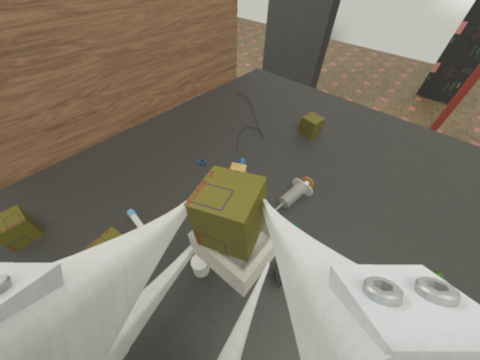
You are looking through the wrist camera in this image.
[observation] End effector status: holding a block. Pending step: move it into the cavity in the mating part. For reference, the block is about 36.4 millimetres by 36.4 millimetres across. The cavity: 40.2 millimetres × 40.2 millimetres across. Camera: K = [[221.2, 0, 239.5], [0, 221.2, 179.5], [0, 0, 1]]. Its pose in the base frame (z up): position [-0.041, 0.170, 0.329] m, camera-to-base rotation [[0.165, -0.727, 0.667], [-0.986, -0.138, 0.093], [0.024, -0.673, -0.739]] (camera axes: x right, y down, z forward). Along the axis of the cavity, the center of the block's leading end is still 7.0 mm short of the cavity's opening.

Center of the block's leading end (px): (233, 230)
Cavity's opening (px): (238, 230)
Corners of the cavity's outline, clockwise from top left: (200, 233), (235, 200), (277, 227), (242, 268)
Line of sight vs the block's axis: 35°
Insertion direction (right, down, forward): [0.00, 0.69, 0.72]
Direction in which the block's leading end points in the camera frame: [0.07, 0.74, 0.67]
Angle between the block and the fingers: 58°
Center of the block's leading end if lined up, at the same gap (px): (238, 225)
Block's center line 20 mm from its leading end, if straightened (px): (232, 214)
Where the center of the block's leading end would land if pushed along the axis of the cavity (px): (233, 235)

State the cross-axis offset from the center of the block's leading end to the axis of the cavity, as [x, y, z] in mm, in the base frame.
[5.1, -3.1, 0.0]

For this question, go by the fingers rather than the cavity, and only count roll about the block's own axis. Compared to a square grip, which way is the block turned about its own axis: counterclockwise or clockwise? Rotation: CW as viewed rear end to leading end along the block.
Clockwise

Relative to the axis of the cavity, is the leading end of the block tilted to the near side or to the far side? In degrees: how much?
4° to the near side

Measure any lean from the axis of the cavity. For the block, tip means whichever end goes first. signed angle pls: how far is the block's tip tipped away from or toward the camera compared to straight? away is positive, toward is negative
-4°

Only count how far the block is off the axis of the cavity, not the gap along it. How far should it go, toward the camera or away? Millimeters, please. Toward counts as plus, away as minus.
-4 mm

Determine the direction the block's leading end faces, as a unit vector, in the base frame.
[-0.07, -0.11, -0.99]

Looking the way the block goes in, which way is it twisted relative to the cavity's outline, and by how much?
Counterclockwise, 17°

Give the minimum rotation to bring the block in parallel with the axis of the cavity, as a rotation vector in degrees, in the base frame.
[5, -3, 0]

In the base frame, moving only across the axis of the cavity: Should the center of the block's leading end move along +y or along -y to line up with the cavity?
-y

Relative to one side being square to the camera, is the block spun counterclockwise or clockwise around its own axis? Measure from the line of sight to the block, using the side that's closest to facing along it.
Clockwise

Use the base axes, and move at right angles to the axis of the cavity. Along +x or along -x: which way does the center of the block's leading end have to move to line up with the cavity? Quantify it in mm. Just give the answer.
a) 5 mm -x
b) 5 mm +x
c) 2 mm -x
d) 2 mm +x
b
